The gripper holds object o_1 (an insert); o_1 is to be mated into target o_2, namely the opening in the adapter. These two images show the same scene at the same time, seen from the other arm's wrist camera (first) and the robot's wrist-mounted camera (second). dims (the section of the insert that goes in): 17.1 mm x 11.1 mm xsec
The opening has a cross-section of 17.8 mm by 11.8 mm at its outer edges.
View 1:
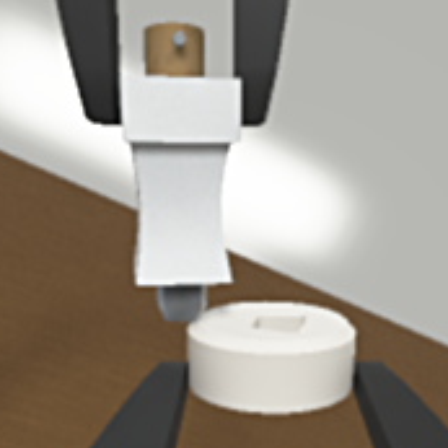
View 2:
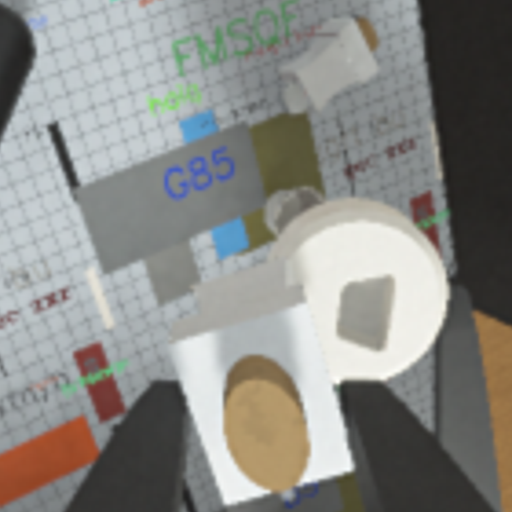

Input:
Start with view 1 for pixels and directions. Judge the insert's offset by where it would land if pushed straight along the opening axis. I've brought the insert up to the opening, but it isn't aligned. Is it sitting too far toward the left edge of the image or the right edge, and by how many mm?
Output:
The left edge, 23.9 mm
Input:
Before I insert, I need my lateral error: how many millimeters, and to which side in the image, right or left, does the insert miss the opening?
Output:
23.9 mm, left
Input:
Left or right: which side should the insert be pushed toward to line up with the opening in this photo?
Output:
right
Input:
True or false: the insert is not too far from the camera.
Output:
False
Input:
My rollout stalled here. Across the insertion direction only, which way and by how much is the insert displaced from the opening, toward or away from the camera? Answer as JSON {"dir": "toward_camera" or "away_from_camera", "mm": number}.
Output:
{"dir": "away_from_camera", "mm": 3.4}
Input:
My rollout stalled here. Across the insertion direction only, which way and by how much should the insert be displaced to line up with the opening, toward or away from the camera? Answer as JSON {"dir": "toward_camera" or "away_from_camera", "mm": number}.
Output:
{"dir": "toward_camera", "mm": 3.4}
